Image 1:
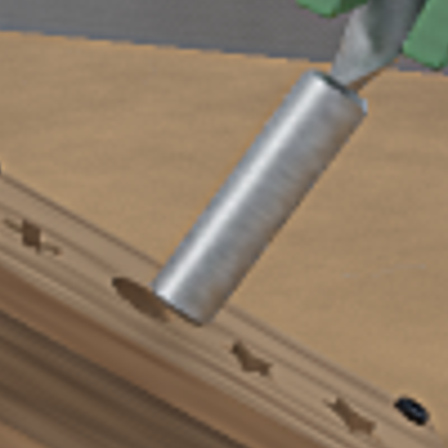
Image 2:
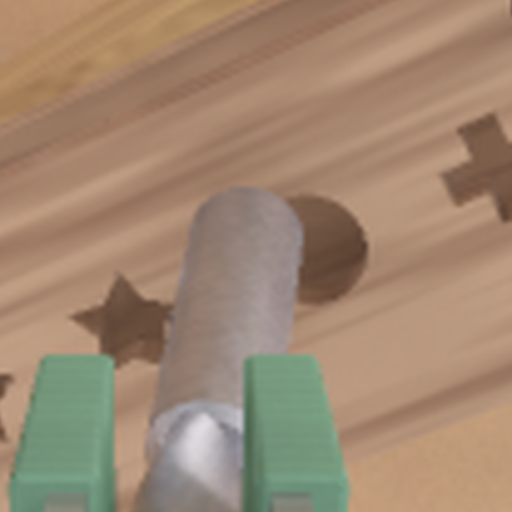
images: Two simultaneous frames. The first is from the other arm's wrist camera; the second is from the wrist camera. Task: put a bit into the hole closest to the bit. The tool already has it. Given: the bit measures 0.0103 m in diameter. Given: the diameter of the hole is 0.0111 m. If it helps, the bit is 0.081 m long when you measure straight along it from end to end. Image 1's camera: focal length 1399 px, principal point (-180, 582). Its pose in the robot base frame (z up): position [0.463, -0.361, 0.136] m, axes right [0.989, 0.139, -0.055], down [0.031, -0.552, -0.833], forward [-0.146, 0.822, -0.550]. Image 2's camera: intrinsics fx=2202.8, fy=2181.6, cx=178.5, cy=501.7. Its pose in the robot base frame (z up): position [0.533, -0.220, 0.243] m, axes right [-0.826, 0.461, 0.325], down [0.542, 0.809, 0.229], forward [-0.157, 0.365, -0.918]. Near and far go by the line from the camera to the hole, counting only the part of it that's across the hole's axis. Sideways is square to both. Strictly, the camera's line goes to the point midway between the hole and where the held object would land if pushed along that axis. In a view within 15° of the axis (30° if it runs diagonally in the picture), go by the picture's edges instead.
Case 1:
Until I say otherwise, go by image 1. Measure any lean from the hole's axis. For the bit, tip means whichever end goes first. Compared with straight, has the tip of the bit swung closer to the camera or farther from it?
closer

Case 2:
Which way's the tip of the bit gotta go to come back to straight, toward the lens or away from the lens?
Away

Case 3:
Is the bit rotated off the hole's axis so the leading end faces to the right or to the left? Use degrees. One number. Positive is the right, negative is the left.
0

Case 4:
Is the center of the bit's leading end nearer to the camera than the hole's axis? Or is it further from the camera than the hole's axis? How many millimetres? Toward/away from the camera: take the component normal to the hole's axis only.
3.8 mm nearer

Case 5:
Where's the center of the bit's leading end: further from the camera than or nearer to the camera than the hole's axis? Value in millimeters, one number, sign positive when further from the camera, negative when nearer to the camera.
-3.8
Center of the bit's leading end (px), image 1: (175, 309)
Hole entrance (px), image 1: (143, 299)
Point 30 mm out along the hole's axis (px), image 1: (269, 122)
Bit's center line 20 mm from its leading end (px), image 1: (263, 190)
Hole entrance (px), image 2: (308, 250)
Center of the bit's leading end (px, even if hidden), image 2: (247, 230)
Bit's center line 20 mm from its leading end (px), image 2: (227, 348)
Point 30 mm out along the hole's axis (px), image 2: (276, 386)
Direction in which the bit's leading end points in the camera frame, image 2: [0.11, -0.60, 0.79]
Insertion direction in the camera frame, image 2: [0.14, -0.47, 0.87]
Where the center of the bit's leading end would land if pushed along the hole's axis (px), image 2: (250, 220)
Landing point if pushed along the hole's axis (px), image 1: (165, 324)

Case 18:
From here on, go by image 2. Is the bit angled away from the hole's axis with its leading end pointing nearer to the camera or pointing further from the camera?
Nearer
